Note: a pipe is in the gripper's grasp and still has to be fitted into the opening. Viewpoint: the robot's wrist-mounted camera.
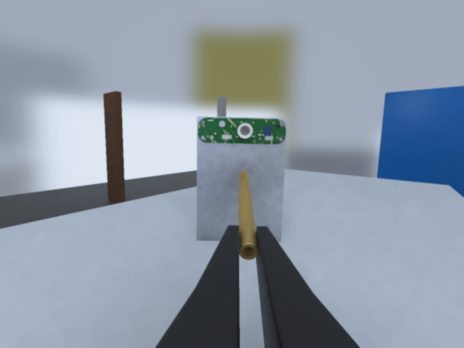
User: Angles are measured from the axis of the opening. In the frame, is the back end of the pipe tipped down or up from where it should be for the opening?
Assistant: down
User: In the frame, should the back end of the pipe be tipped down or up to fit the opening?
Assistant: up
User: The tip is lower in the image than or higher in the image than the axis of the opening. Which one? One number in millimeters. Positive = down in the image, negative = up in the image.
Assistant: 44.0
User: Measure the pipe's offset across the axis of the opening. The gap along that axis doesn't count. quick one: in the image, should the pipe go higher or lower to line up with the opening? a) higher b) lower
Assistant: a
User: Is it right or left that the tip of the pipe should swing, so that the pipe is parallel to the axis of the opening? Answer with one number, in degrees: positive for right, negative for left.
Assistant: -2
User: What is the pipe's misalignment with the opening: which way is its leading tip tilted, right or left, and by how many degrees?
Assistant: Right, 2 degrees
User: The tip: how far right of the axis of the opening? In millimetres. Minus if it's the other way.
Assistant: -1.7
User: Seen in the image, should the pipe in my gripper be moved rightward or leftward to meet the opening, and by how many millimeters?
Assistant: Rightward, 1.7 mm
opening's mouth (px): (245, 130)
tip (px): (243, 174)
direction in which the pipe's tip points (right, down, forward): [0.04, -0.26, 0.97]
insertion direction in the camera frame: [0.00, -0.12, 0.99]
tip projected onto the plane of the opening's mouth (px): (243, 173)
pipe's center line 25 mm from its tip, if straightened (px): (245, 179)
